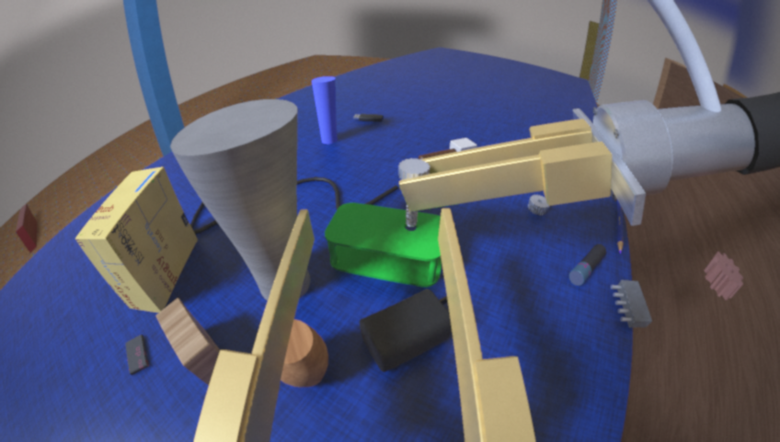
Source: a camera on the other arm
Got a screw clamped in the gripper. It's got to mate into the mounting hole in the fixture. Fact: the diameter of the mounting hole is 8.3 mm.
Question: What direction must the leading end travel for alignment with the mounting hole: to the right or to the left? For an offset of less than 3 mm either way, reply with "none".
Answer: none
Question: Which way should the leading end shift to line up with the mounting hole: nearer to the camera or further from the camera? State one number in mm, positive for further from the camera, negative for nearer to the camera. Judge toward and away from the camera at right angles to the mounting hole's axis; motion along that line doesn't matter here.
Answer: 0
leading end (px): [411, 223]
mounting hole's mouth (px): [411, 226]
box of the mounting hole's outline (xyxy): [405, 222, 416, 230]
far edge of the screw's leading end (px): [411, 219]
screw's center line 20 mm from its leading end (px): [412, 200]
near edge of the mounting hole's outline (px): [410, 230]
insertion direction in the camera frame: [0.00, 0.76, 0.65]
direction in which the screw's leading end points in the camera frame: [0.00, 0.76, 0.65]
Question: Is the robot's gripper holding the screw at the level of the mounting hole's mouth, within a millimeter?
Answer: no
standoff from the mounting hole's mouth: 3 mm
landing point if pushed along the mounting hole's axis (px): [411, 226]
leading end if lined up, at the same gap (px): [411, 223]
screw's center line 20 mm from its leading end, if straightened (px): [412, 200]
